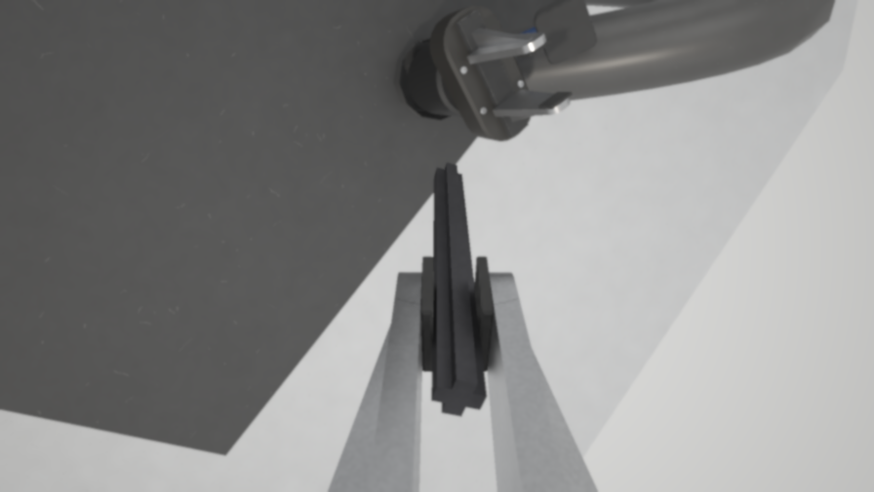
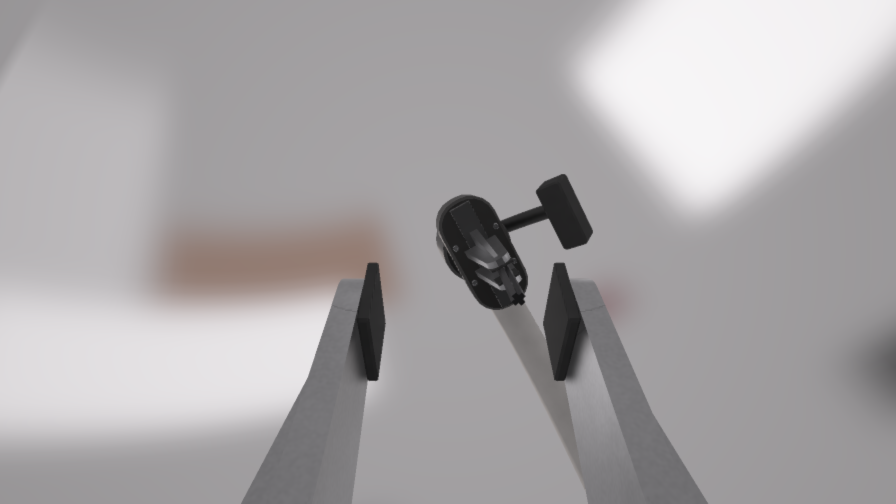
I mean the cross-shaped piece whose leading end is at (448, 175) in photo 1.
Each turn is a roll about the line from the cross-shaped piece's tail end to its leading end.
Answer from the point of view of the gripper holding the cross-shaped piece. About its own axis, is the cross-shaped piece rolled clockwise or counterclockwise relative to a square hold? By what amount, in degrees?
16° clockwise
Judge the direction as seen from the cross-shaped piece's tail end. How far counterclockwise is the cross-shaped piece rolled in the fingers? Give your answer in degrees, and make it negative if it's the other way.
-16
